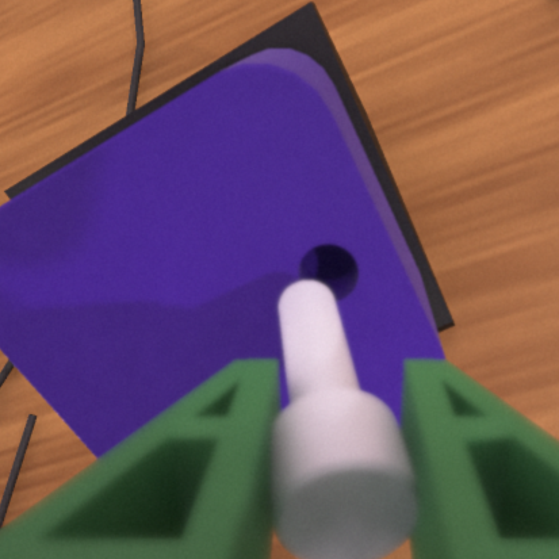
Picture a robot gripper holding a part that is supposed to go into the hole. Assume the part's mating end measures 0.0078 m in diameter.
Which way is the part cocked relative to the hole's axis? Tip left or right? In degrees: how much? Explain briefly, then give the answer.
Tip at [307, 306]
30 mm back along its center line: [333, 441]
If it were straight, that would be at [293, 426]
The difference has a component of 41.6 px right
At about 10.05 px/mm, that's 41.6 / 10.05 = 4.1 mm
Its back end leans asin(4.1 / 30) = 8° that way, so its tip points left
Answer: Left, 8 deg
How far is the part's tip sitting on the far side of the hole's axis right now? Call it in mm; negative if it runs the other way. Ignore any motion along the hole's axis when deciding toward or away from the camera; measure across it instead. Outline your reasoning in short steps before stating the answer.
Tip at [307, 306], hole at [328, 273]
Gap along the axis ≈ 6.5 mm
Pushed straight in, it lands at [309, 289]
Its miss has a component of 17.2 px away from the camera
Scale that way ≈ 6.57 px/mm
Offset = 17.2 / 6.57 = 2.6 mm
Answer: 2.6
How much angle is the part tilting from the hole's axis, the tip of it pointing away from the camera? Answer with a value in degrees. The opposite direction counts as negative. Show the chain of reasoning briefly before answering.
Tip at [307, 306]
30 mm back along its center line: [333, 441]
If it were straight, that would be at [293, 426]
The difference has a component of 13.5 px away from the camera
At about 8.3 px/mm, that's 13.5 / 8.3 = 1.6 mm
Its back end leans asin(1.6 / 30) = 3° that way, so its tip points towards the camera
Answer: -3
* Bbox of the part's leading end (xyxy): [279, 280, 334, 331]
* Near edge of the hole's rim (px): [331, 244]
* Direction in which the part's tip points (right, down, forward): [-0.13, -0.60, 0.79]
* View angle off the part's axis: 27 deg
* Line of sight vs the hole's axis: 20 deg
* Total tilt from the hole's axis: 9 deg
